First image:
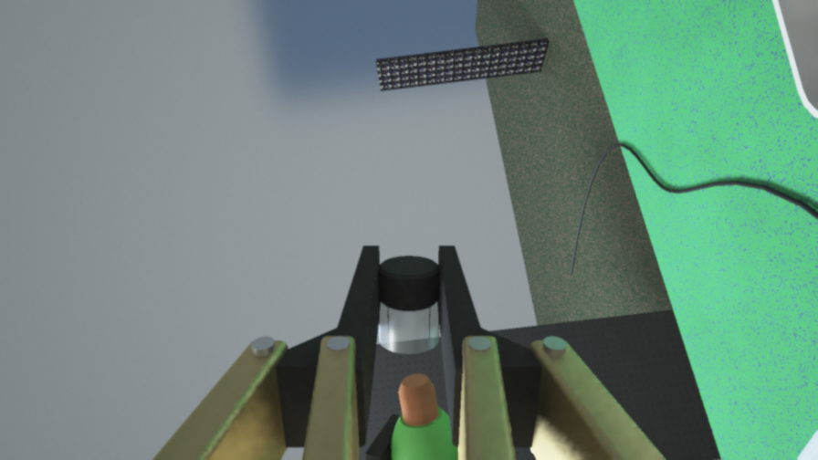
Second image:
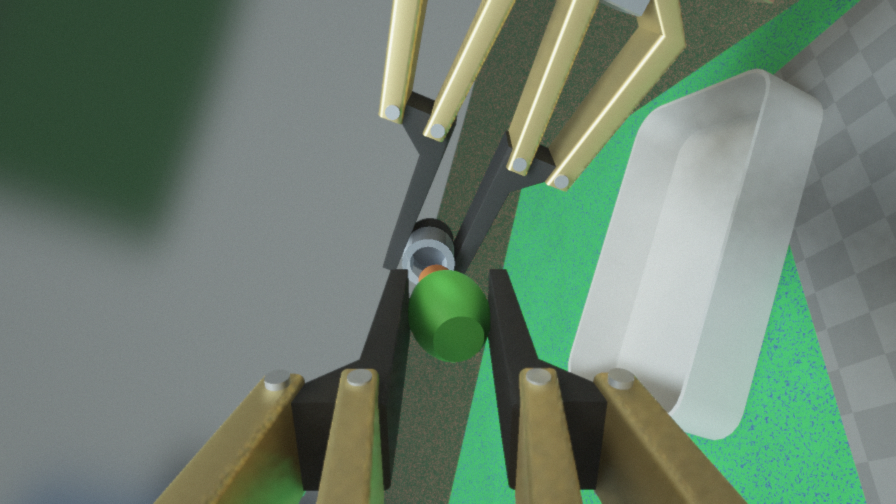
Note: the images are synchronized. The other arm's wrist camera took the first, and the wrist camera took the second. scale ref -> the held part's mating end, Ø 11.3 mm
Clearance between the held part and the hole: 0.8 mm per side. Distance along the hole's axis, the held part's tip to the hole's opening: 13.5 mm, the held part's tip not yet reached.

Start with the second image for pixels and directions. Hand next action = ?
Swing the held part's tail end 10 degrees left, pivoting on its tip. Shift the held part 0.0023 m left and 0.0013 m away from the camera. Then push it straight in.
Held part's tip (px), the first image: (414, 380)
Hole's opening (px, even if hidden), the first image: (409, 338)
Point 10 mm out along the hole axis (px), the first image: (409, 367)
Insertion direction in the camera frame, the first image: [0.00, -0.96, -0.27]
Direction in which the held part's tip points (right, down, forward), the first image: [-0.16, -0.97, -0.19]
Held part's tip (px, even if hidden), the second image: (434, 277)
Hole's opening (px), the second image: (428, 263)
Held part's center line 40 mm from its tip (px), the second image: (458, 339)
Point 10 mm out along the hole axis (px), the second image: (427, 275)
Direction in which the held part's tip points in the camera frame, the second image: [-0.18, -0.36, 0.92]
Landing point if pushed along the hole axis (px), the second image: (435, 260)
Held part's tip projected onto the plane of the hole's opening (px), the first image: (414, 341)
